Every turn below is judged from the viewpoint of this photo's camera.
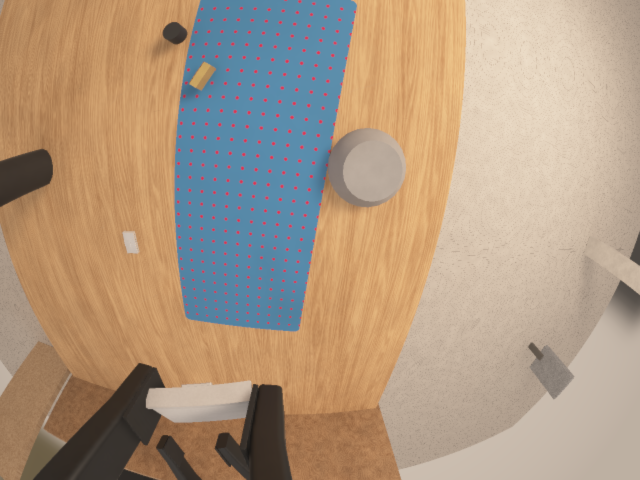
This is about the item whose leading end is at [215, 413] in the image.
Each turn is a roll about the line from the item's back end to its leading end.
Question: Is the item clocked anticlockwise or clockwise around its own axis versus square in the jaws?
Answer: Anticlockwise

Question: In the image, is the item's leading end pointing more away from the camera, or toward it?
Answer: Away

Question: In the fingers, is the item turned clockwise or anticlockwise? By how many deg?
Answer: Anticlockwise, 15°
